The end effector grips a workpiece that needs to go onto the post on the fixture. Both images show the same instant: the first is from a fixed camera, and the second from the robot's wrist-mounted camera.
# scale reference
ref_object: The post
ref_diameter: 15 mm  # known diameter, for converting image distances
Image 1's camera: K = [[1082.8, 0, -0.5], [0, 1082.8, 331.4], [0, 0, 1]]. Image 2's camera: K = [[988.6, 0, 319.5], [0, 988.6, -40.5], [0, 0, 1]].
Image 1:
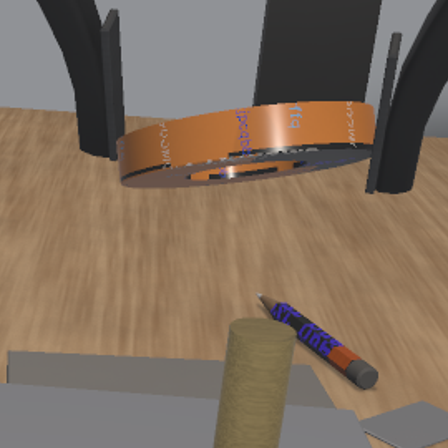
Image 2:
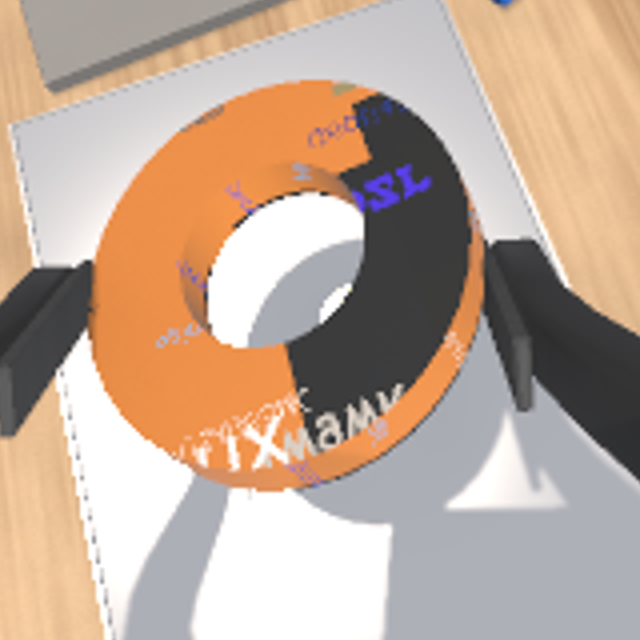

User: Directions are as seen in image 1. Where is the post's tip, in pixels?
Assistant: [262, 329]

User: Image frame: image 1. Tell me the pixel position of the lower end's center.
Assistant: [246, 170]

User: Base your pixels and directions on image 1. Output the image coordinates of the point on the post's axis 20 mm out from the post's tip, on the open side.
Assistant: [275, 245]

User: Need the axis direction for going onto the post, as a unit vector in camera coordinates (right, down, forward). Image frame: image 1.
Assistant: [-0.05, 0.92, 0.38]

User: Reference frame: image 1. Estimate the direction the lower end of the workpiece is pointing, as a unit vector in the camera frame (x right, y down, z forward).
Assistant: [0.10, 0.99, 0.02]

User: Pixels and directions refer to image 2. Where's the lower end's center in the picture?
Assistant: [294, 279]

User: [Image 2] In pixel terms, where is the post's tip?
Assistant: [363, 327]

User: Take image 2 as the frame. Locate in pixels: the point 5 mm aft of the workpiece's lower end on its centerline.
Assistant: [282, 263]

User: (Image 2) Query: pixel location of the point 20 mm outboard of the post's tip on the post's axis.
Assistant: [360, 311]

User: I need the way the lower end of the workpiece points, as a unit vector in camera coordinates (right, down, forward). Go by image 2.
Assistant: [0.33, 0.65, 0.68]

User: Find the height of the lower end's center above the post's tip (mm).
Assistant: 35.2 mm

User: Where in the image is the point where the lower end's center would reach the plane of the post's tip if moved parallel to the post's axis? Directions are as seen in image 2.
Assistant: [311, 313]

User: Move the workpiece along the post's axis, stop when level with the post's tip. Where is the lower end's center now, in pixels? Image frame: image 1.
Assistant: [226, 318]

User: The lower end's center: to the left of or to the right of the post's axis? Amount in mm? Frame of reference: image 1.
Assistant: Left, 8.5 mm

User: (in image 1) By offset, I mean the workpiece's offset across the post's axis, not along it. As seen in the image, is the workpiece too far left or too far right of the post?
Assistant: Too far left

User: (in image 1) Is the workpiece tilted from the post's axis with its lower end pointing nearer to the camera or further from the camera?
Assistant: Nearer

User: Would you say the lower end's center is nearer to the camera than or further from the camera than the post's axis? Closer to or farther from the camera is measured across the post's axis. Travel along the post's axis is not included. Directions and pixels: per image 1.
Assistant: Further

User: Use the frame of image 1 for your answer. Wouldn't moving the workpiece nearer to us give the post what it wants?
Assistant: Yes

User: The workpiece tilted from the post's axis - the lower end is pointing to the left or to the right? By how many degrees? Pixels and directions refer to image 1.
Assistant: Right, 13°

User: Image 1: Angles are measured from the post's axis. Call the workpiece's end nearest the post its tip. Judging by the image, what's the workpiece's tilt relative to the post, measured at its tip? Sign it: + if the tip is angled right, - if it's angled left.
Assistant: 13°
